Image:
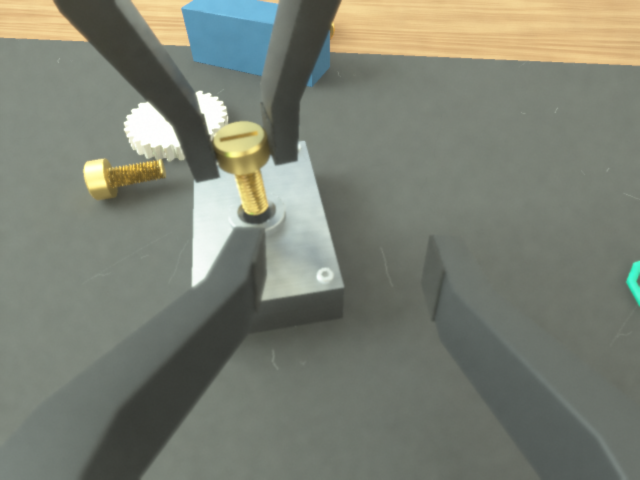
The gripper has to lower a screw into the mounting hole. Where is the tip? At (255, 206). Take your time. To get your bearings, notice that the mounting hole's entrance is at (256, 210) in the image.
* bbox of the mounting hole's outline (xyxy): [242, 200, 271, 221]
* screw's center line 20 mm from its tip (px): (246, 168)
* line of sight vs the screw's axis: 45°
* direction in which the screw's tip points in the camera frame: [0.07, 0.65, 0.76]
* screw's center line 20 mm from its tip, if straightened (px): (248, 167)

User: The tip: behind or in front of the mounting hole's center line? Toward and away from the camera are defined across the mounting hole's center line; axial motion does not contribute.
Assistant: behind

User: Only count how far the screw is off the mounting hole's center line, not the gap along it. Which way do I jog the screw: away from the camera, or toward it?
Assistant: toward

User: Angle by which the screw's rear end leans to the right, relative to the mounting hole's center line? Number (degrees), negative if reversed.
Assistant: -3

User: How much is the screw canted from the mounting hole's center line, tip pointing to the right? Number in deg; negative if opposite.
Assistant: 3

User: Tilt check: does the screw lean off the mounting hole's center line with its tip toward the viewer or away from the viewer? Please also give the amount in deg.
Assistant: away, 1°
